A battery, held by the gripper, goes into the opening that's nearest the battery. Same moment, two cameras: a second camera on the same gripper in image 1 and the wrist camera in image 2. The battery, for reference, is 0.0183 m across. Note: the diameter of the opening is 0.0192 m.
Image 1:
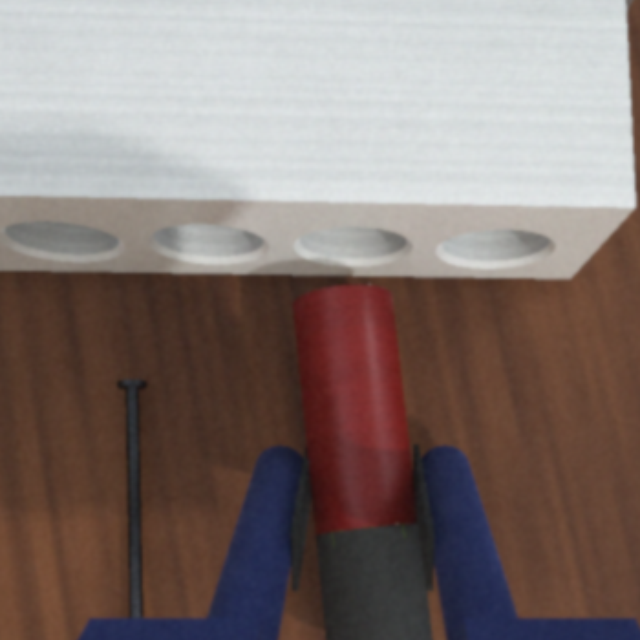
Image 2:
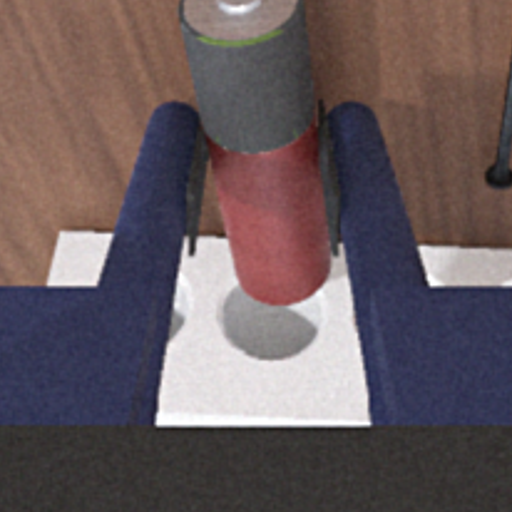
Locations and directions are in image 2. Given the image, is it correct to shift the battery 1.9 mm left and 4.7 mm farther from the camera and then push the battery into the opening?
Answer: No. That move goes the wrong way. Tilt the battery's tail end 6 degrees right, pivoting on its tip. Move the battery 1.9 mm left and 4.7 mm closer to the camera. Then guide it straight in.
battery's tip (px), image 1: (342, 298)
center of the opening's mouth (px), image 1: (353, 247)
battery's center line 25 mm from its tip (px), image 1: (356, 433)
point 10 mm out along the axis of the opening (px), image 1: (353, 302)
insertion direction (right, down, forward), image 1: [0.00, -0.99, 0.16]
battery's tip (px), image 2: (283, 265)
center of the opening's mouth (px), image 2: (272, 310)
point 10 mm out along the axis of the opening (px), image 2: (272, 279)
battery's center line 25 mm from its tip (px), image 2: (269, 179)
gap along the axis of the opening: 8.0 mm
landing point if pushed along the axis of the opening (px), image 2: (282, 290)
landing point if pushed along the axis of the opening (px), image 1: (342, 256)
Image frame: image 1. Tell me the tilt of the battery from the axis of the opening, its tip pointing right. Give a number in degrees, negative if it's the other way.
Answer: -6
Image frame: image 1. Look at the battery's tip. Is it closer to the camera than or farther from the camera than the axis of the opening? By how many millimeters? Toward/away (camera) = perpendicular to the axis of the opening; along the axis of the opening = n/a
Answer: 4.6 mm farther
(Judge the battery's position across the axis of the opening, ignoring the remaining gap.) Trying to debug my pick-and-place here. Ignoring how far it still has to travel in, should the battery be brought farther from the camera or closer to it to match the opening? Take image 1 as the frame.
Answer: Closer
